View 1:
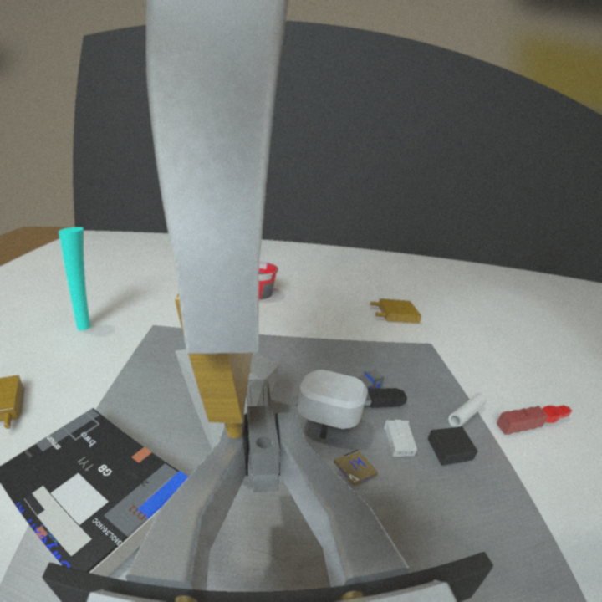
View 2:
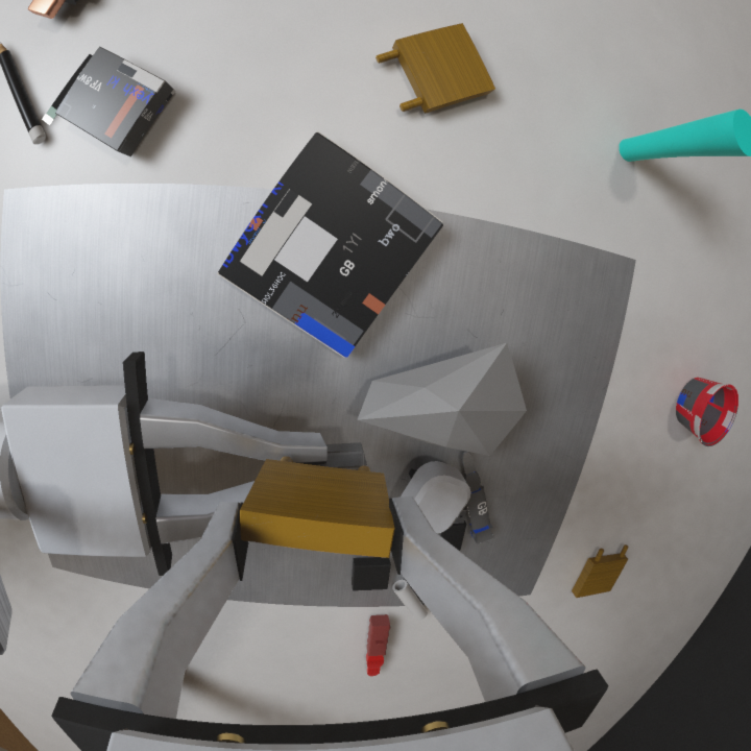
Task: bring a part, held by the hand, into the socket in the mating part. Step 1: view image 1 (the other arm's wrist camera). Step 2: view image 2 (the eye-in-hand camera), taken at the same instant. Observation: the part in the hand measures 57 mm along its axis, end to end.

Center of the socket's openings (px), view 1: (260, 411)
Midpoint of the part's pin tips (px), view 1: (240, 400)
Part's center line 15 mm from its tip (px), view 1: (234, 371)
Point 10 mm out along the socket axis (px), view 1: (260, 391)
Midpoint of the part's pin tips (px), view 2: (325, 466)
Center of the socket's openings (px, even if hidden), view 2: (319, 477)
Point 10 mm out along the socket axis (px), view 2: (319, 489)
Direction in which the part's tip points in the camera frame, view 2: [-0.05, -0.15, 0.99]
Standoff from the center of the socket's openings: 3.6 mm
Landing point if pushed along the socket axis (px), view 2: (325, 462)
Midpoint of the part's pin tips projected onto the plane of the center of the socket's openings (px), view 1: (240, 407)
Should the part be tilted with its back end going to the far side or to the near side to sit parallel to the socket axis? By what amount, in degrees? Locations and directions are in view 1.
5 degrees to the far side
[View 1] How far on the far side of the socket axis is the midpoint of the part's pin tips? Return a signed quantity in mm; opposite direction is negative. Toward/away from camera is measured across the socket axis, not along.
2.7
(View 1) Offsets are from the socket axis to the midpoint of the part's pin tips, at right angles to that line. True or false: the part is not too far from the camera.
False
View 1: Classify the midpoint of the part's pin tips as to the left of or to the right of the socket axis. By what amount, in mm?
7.6 mm left
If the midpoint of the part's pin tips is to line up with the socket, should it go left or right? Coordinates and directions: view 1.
Right
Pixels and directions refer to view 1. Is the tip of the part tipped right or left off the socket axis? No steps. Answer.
Right
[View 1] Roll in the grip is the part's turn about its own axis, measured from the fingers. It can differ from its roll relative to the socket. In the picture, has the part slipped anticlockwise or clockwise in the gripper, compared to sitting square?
clockwise
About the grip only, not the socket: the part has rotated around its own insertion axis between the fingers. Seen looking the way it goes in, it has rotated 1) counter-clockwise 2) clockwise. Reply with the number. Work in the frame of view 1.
2
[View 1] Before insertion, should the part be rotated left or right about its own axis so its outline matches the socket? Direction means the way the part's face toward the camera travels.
Right
